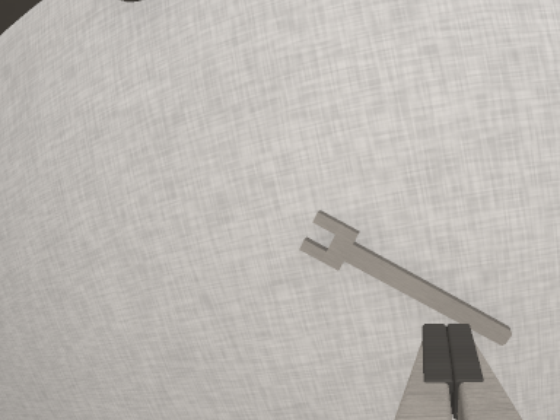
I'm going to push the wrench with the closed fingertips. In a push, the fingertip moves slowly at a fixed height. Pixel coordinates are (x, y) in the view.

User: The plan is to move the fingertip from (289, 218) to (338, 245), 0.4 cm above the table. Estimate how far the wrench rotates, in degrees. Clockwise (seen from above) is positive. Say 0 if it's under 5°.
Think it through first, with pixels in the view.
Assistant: In the view, it goes mostly right.
The center of mass is at (403, 280).
The push's line passes through the center of mass.
Pushing right, through the center of mass, slides it with almost no turn.
Answer: 0
